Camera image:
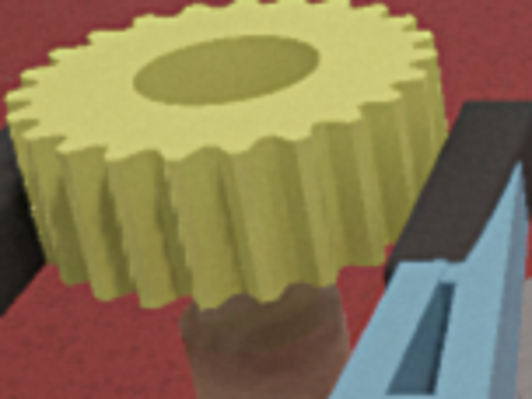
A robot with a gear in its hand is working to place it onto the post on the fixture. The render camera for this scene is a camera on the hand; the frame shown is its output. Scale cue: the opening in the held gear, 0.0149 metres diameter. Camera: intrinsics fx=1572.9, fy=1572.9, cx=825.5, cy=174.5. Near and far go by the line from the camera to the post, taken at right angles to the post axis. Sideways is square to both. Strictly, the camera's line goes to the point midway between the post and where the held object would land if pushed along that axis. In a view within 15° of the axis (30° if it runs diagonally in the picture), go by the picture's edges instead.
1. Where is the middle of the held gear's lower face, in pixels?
(256, 205)
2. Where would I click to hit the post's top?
(257, 295)
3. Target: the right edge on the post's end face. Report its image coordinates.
(319, 281)
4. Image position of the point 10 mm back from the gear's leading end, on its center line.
(234, 100)
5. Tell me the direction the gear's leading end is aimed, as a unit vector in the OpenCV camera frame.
[0.01, 0.89, 0.46]
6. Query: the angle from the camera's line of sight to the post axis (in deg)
59 degrees
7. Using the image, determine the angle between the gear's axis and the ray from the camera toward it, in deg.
64 degrees
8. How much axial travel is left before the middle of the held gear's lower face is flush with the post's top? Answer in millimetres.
9.0 mm
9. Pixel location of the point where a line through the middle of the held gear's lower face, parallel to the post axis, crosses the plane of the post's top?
(275, 293)
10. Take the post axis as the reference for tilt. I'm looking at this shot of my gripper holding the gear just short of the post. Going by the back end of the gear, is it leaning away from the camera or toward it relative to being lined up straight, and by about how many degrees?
Away from the camera, 2°
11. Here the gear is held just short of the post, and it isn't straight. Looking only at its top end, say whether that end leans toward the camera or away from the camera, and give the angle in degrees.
Away from the camera, 2°
